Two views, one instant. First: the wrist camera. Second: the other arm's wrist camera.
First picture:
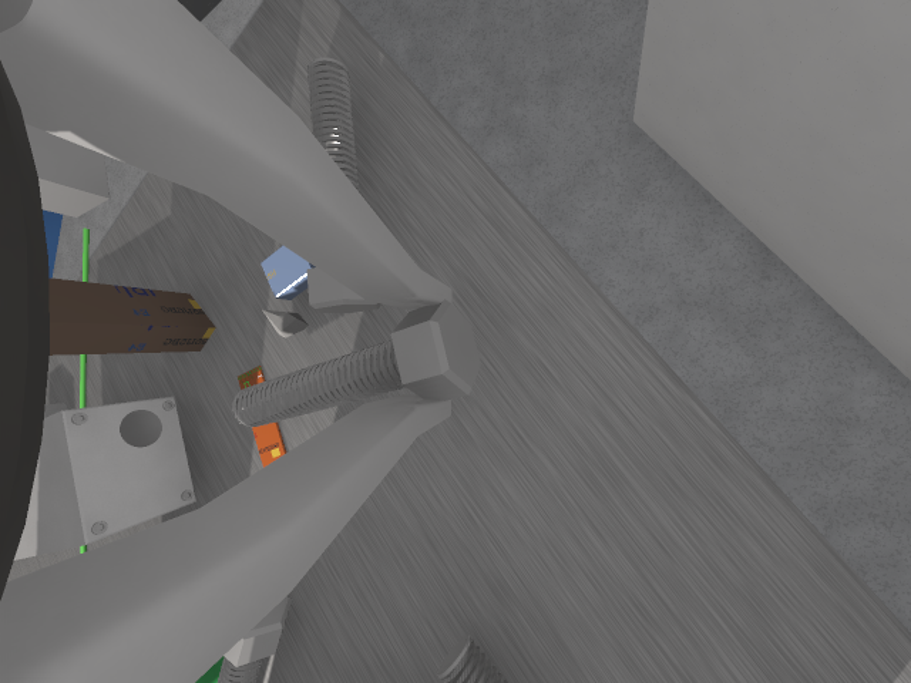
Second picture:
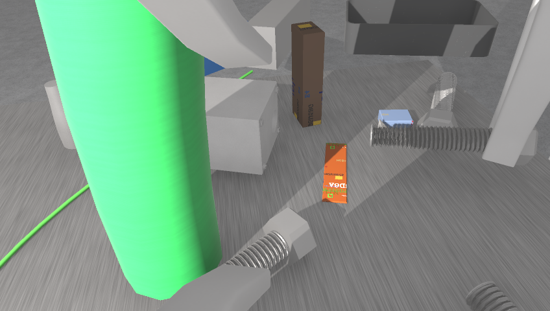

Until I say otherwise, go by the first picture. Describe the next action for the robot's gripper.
Tilt the held bolt's back end 5 degrees farther from the camera, pivoting on its leading end. Move the held bolt 0.87 cm up in the image and 0.19 cm farther from the camera. Then push it straight in.
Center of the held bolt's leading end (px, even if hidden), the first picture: [250, 407]
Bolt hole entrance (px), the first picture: [141, 428]
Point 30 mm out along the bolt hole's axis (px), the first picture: [176, 415]
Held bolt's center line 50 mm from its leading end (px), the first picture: [326, 385]
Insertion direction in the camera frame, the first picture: [-0.89, 0.30, 0.34]
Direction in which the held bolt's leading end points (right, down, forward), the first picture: [-0.87, 0.26, 0.42]
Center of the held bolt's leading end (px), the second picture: [370, 135]
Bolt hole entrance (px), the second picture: [274, 121]
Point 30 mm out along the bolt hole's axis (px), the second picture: [307, 124]
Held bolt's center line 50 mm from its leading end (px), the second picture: [435, 137]
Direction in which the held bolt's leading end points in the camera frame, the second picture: [-0.96, -0.06, 0.27]
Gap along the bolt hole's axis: 8.43 cm
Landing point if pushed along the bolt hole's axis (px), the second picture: [272, 126]
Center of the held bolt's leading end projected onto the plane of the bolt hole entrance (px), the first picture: [143, 444]
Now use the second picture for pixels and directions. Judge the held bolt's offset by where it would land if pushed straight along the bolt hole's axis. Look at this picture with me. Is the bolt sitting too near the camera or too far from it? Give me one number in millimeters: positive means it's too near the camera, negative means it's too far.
+7.7 mm
